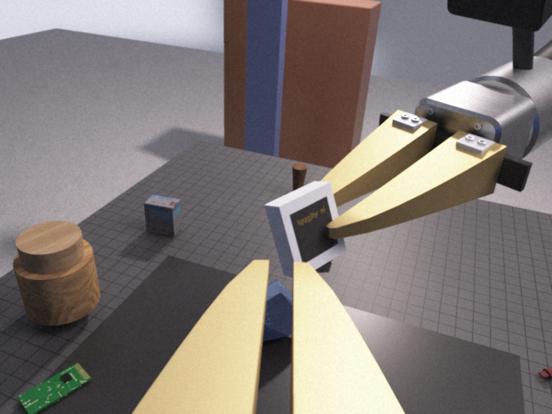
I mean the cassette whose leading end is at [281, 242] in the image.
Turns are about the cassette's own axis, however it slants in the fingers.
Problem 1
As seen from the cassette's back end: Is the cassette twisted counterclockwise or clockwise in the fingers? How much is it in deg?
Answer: 22° clockwise
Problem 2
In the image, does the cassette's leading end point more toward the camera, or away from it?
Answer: toward
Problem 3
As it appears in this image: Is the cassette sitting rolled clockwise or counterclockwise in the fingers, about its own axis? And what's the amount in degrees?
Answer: 22° counterclockwise
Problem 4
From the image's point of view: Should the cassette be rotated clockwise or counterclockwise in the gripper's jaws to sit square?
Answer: clockwise
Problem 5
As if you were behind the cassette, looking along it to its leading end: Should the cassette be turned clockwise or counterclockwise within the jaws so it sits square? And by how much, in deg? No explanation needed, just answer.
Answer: 22° counterclockwise
